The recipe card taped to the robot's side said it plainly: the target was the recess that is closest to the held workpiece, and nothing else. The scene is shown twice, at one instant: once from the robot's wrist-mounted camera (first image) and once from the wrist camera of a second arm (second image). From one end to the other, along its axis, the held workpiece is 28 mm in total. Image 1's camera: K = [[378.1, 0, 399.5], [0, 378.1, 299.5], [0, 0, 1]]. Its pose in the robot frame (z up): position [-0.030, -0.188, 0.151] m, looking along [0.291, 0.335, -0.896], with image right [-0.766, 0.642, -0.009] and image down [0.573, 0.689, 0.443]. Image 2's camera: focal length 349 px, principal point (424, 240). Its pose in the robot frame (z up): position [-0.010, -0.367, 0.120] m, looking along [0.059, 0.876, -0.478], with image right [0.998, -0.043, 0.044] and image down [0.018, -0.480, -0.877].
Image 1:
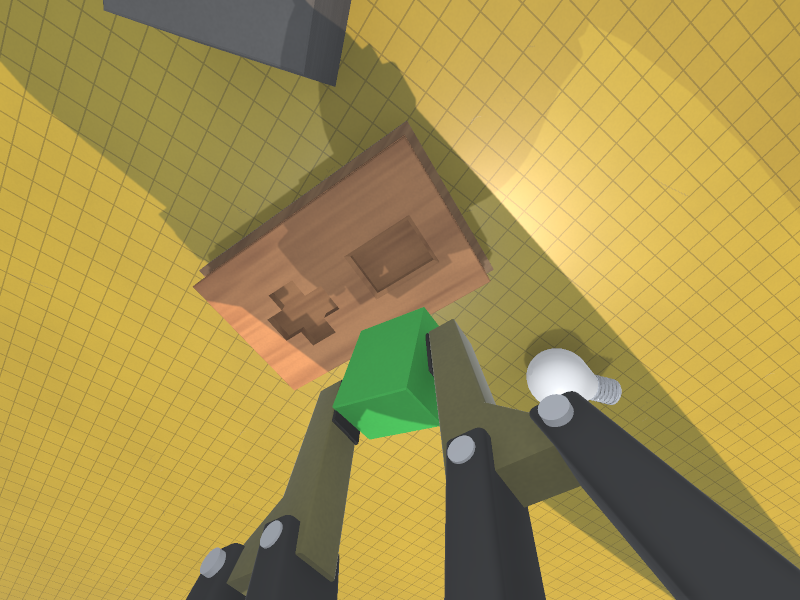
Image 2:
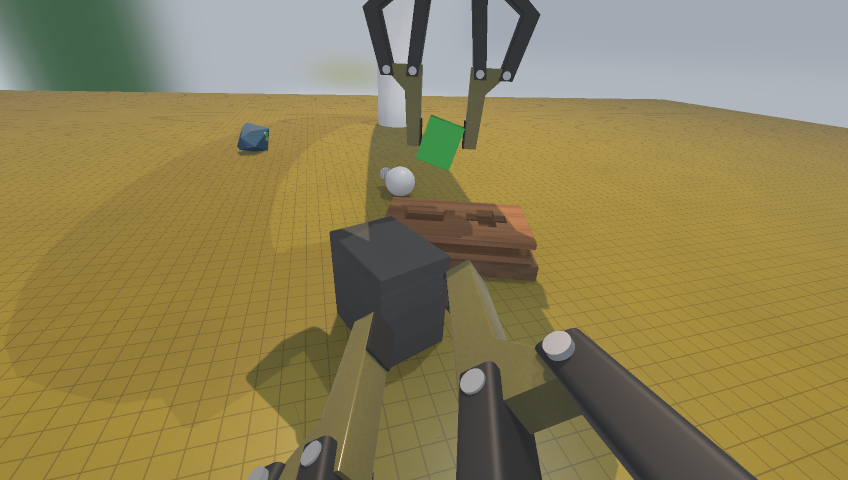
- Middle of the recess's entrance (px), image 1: (391, 259)
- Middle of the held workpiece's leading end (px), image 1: (406, 335)
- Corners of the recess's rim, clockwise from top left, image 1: (349, 257), (407, 220), (433, 261), (377, 294)
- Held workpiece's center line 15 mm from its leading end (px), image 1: (396, 376)
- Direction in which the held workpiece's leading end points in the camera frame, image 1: [0.19, -0.64, 0.74]
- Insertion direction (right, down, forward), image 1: [0.01, -0.44, 0.90]
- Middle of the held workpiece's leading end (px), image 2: (432, 162)
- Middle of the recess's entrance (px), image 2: (424, 213)
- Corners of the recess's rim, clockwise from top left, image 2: (408, 207), (443, 209), (442, 220), (405, 217)
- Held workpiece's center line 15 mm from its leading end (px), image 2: (440, 140)
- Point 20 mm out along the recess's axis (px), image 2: (426, 185)
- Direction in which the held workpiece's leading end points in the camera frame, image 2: [-0.34, 0.86, 0.37]
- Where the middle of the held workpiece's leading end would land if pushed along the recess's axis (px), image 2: (430, 206)
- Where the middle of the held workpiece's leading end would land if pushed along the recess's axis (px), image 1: (405, 291)
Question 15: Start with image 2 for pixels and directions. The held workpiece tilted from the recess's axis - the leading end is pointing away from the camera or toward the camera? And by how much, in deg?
6 degrees toward
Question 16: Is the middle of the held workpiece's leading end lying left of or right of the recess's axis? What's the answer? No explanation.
Right
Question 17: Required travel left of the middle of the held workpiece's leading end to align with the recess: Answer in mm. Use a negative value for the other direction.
3
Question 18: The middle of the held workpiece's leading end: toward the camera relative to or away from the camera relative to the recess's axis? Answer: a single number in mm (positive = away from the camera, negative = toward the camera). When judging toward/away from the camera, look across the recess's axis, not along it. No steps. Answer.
13
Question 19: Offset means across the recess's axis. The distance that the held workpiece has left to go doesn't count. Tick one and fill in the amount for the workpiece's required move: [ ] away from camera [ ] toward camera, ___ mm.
Toward camera, 13 mm
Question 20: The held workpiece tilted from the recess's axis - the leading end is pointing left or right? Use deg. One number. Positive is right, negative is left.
-17
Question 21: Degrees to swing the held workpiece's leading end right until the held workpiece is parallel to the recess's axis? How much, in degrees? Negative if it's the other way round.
17
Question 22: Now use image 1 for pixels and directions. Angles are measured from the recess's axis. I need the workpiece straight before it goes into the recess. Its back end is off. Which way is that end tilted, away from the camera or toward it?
Away from the camera.
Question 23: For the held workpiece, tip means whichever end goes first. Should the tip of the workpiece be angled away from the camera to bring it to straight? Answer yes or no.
yes
